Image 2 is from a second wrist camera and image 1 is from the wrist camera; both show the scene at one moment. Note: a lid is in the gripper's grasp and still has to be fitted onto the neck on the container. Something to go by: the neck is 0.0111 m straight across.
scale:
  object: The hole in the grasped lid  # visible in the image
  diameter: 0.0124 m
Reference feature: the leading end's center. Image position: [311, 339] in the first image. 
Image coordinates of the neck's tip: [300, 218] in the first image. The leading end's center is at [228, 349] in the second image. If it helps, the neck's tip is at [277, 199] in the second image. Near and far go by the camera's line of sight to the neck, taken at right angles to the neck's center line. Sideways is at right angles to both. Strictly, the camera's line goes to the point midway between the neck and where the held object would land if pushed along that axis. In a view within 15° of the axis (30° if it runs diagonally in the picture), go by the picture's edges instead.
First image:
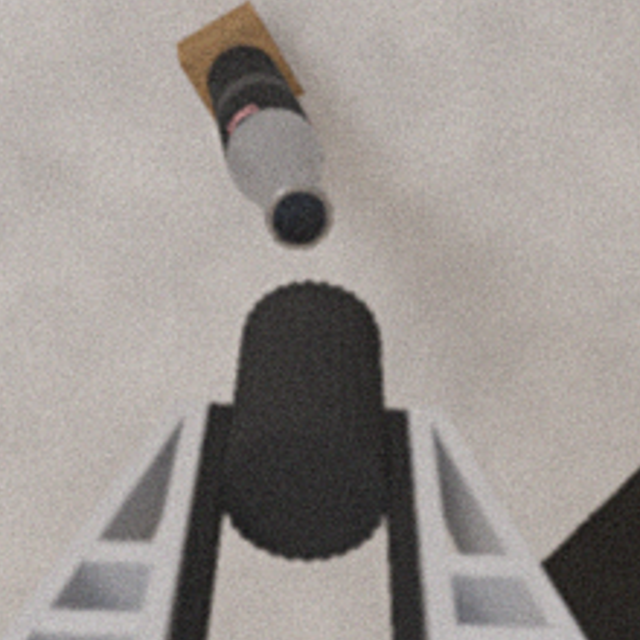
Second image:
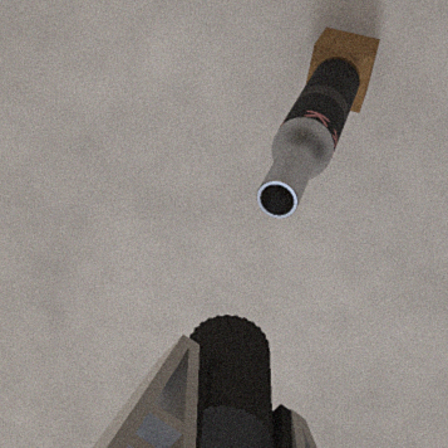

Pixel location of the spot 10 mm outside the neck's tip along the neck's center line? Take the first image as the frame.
[309, 240]
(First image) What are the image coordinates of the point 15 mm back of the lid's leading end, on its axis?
[307, 429]
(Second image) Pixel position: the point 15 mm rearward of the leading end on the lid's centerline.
[225, 404]
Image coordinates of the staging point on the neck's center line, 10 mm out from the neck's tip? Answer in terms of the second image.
[267, 218]
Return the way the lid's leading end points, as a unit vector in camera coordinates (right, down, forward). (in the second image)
[0.04, -0.35, 0.93]
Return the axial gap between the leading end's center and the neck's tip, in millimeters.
51.3
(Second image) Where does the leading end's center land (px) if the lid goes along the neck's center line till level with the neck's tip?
[284, 222]
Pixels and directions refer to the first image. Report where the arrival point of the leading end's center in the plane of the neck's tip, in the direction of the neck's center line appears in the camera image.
[264, 199]
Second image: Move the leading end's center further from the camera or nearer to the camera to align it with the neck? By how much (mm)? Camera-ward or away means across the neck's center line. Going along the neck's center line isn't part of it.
5.2 mm nearer
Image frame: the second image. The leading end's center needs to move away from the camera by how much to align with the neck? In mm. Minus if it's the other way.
-5.2
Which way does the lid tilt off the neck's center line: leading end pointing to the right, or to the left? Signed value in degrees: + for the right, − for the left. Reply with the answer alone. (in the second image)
-12.9
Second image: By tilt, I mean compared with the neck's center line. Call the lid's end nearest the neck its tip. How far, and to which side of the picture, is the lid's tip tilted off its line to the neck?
12.9° to the left
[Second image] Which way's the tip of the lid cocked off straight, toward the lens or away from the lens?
Away
